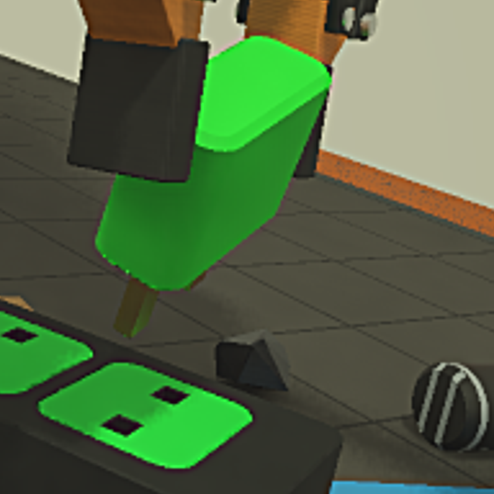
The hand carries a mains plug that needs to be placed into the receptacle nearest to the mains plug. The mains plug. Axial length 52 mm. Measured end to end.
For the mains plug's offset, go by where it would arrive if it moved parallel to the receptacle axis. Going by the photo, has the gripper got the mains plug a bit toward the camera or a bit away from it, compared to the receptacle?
A bit away from the camera, 3.9 mm.
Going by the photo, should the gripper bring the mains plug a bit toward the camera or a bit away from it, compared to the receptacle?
A bit toward the camera, 3.9 mm.
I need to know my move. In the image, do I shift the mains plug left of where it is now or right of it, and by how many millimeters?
Right of it, 1.9 mm
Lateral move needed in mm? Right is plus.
1.9 mm
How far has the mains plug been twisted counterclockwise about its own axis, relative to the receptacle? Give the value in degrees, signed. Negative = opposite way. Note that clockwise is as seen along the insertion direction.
-2.0
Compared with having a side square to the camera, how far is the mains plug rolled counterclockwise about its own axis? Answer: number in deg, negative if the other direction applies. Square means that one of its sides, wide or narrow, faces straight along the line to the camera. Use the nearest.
-19.4
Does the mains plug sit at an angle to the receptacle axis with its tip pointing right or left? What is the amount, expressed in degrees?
6.8° left
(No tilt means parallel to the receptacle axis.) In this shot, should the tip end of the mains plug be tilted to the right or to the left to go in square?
It should be tilted to the right.
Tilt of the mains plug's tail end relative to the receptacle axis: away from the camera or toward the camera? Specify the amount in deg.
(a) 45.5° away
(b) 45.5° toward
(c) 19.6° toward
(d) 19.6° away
c
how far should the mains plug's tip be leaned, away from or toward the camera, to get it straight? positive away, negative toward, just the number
-19.6°
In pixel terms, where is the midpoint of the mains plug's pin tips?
(159, 304)
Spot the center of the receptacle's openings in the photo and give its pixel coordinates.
(146, 409)
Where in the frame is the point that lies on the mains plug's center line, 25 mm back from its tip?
(196, 205)
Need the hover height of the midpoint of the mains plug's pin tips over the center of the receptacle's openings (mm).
20.9
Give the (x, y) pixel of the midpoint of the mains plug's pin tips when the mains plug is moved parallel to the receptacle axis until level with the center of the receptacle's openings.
(138, 399)
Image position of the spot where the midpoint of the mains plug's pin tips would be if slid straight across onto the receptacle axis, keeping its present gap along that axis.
(167, 312)
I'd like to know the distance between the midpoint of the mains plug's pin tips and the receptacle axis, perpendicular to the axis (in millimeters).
4.3
